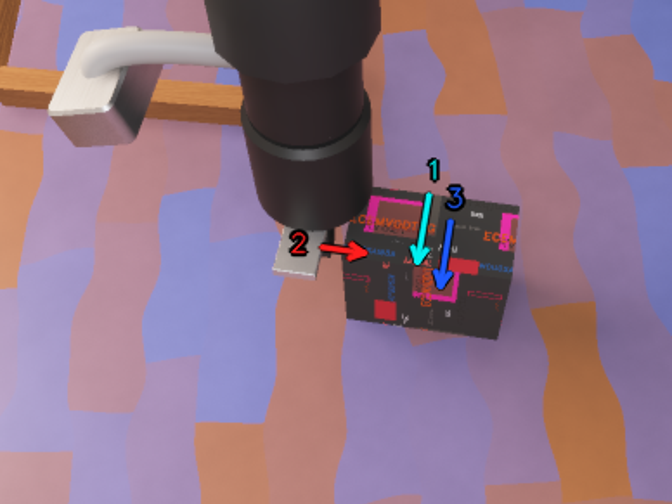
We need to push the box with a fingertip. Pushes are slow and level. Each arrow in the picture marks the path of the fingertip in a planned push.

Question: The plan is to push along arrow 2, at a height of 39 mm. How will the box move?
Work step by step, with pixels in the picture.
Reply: The push goes from [322, 247] to [364, 253].
In the picture, it goes mostly right.
The center of mass is at [429, 264].
The push's line passes through the center of mass.
Pushing right, through the center of mass, slides it with almost no turn.
Answer: It slides along with almost no turn.
